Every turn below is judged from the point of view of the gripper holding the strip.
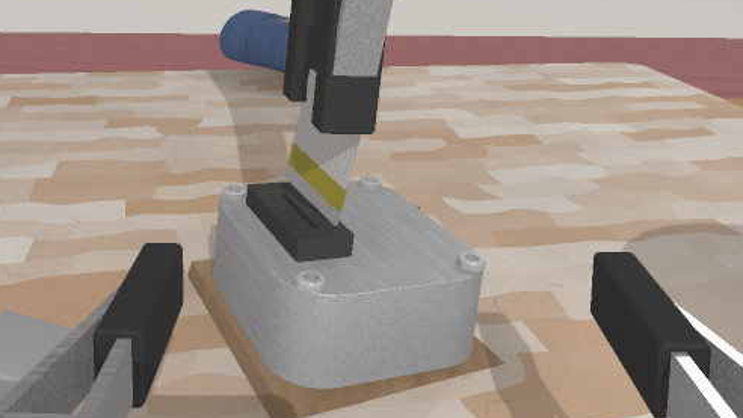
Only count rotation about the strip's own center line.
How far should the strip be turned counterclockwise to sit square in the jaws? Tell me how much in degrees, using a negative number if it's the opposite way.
-21.3
